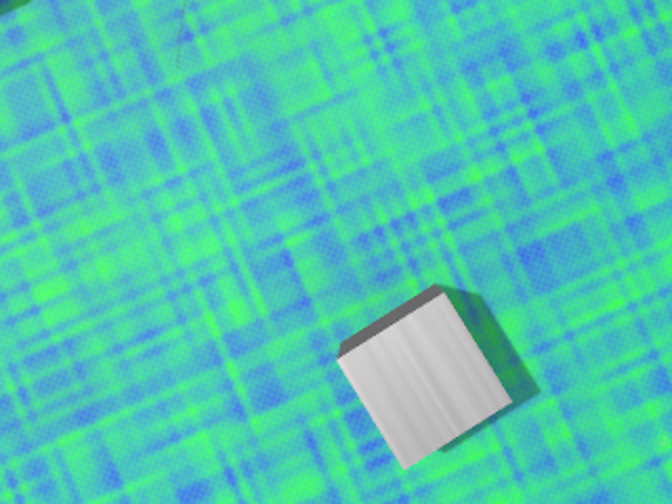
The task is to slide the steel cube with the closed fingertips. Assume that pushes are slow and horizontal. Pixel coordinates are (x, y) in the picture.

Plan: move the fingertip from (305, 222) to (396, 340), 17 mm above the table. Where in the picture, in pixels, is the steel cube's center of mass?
(420, 369)

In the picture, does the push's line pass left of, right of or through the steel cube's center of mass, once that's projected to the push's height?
Through it

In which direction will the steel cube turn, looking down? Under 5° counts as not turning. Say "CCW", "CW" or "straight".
straight
